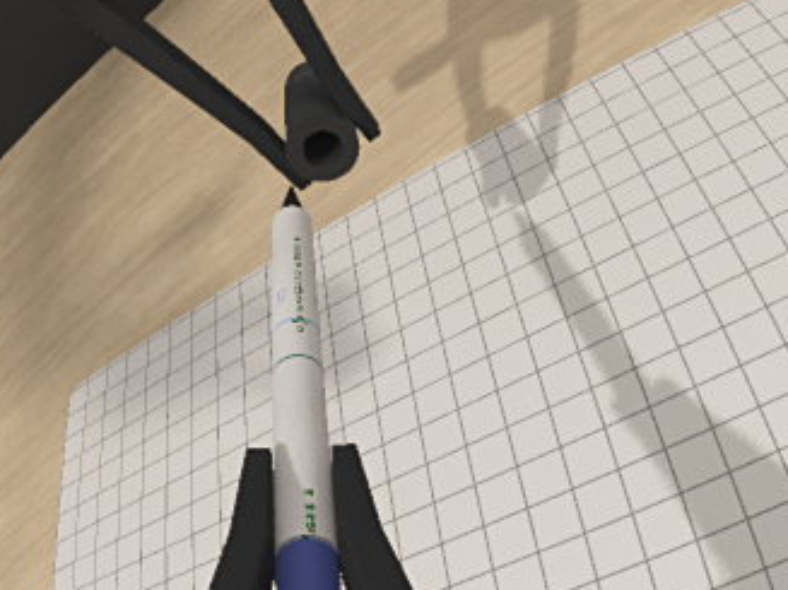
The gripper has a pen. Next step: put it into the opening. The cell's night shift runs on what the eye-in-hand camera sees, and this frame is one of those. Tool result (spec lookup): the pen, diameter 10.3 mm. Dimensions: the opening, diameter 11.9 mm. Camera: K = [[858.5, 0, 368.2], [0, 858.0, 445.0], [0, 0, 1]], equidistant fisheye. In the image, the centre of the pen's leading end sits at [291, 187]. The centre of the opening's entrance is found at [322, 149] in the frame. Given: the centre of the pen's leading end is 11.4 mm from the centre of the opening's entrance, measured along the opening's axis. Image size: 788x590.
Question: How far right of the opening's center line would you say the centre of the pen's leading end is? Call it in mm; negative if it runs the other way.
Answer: -9.7
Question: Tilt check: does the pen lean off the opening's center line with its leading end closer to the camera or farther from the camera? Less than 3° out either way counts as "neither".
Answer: neither
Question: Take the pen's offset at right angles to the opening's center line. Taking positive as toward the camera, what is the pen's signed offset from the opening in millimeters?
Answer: -6.3 mm
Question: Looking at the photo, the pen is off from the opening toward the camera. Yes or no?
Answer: No
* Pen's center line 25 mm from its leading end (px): [292, 228]
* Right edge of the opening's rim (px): [342, 147]
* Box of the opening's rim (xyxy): [302, 130, 342, 167]
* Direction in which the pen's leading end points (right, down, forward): [-0.09, -0.68, 0.73]
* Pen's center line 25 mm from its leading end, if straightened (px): [292, 228]
